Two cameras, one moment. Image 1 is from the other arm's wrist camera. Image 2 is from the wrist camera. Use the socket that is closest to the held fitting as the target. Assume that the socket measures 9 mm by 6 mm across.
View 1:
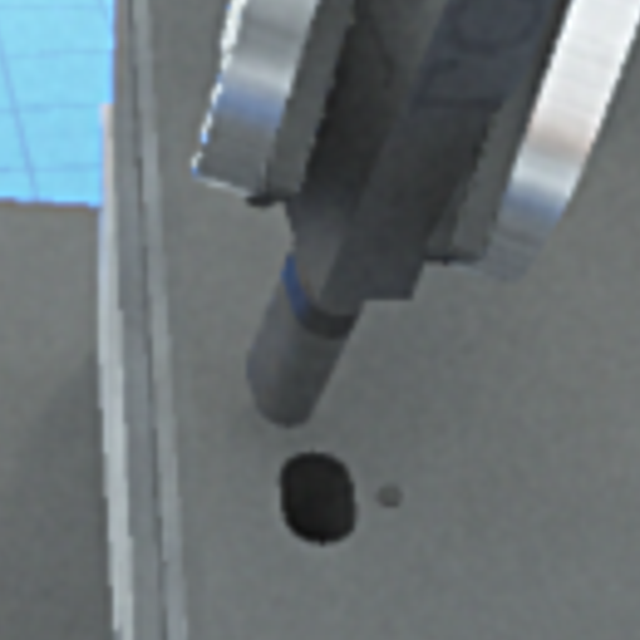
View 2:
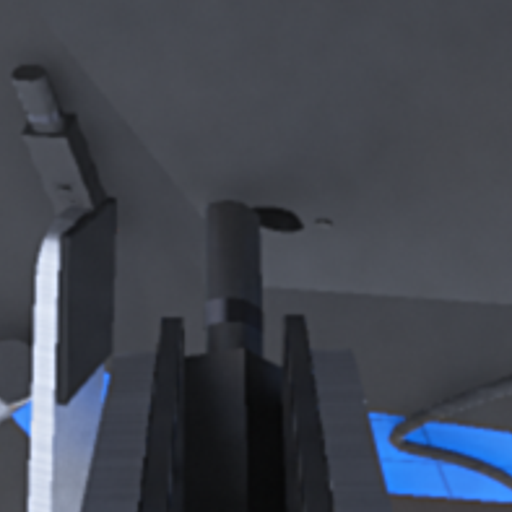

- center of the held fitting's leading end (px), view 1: x=278, y=389
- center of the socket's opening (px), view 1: x=317, y=497
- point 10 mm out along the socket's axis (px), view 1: x=337, y=417
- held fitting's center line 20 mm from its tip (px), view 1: x=359, y=203
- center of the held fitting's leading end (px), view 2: x=232, y=212
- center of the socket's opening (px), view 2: x=276, y=219
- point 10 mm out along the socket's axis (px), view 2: x=265, y=303
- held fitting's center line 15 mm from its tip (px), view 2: x=234, y=349
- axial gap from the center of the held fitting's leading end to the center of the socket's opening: 2.4 mm
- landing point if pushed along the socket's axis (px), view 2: x=235, y=191
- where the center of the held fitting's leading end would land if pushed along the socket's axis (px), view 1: x=274, y=408
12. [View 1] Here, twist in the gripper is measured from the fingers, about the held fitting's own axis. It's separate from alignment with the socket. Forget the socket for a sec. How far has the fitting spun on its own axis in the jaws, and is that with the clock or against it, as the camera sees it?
26 degrees against the clock
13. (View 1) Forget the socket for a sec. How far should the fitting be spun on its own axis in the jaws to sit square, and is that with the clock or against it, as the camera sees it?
26 degrees with the clock
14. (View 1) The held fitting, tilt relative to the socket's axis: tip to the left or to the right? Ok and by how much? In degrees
9° left
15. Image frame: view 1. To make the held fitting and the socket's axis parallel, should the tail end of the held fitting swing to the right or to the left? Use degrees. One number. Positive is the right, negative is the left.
-9
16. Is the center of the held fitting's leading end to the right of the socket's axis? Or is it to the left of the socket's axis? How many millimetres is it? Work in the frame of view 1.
4.8 mm left
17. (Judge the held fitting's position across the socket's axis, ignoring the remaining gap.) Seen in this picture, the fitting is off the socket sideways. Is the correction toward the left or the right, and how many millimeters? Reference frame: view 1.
Toward the right, 4.8 mm
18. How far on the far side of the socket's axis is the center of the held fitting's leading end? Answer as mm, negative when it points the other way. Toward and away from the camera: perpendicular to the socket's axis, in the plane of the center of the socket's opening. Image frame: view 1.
7.8
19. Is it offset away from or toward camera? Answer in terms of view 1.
Away
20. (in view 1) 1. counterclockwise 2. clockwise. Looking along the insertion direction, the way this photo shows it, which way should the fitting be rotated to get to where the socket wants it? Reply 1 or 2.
2
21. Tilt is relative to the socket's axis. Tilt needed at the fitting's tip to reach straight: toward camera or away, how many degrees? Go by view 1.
Away, 2°
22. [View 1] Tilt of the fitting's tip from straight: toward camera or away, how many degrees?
Toward, 2°
